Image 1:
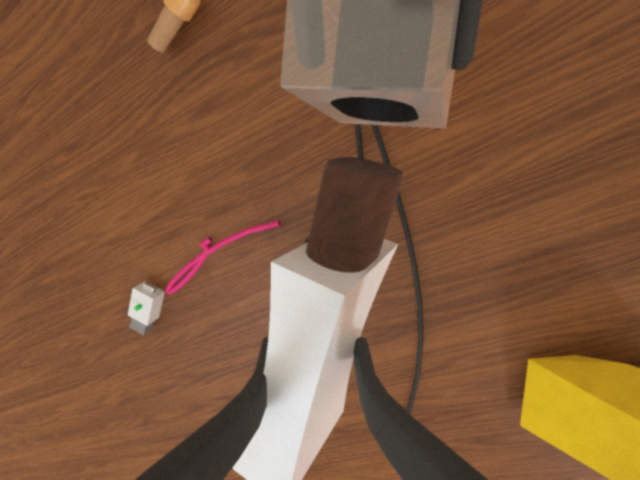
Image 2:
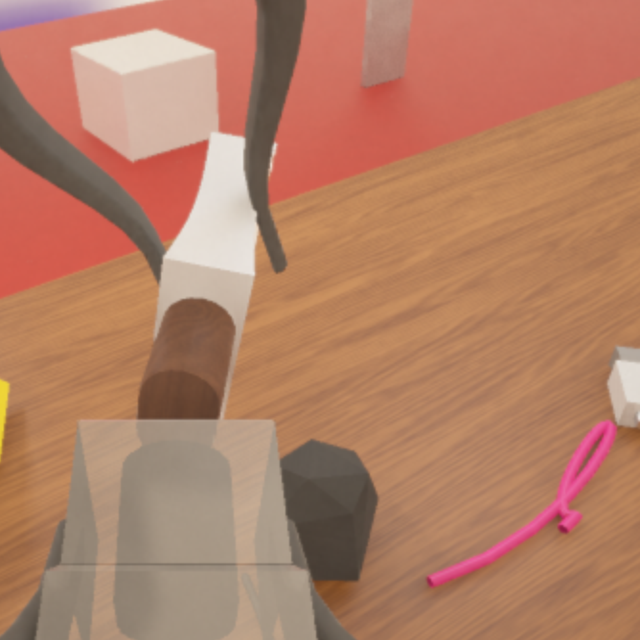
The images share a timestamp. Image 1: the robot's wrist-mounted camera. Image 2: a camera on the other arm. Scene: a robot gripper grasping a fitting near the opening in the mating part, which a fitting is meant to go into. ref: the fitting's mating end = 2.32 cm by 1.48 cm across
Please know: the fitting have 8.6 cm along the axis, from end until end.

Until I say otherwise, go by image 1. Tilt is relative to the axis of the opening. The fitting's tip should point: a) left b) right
a
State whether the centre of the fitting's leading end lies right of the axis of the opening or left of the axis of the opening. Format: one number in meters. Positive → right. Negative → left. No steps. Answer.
-0.001
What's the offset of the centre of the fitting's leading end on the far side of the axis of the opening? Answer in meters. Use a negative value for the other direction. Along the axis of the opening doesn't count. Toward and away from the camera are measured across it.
-0.002
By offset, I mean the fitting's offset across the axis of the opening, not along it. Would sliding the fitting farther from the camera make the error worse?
No
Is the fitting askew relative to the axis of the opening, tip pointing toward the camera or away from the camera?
Toward
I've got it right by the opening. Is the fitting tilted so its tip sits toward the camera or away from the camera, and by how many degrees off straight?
Tip toward the camera, 12°
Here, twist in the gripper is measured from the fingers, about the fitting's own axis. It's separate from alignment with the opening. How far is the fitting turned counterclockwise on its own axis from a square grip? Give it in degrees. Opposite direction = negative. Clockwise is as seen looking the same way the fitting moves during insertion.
28
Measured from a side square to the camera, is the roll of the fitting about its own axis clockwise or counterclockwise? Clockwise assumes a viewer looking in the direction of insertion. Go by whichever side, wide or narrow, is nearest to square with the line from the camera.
Counterclockwise
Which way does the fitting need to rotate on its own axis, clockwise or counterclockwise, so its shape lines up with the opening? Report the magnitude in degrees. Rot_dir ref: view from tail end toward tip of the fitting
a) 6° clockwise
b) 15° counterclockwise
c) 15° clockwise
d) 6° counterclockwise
a
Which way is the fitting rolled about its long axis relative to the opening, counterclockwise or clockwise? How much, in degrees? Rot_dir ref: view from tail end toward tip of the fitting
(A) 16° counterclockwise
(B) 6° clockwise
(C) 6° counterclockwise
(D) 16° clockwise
C
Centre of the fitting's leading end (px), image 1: [366, 166]
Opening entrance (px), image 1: [376, 111]
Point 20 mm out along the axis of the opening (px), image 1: [364, 202]
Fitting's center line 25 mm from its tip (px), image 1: [340, 265]
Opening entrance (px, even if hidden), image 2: [176, 485]
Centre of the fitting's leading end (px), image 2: [176, 418]
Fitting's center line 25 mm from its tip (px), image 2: [198, 333]
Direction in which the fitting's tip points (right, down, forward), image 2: [-0.18, 0.58, -0.80]
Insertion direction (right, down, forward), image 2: [0.00, 0.71, -0.70]
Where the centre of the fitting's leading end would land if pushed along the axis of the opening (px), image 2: [176, 478]
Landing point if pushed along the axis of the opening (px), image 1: [373, 109]
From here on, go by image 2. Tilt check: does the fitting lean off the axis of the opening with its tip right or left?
Left
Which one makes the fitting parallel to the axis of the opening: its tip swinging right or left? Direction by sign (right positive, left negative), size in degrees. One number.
10
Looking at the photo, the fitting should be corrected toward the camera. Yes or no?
No
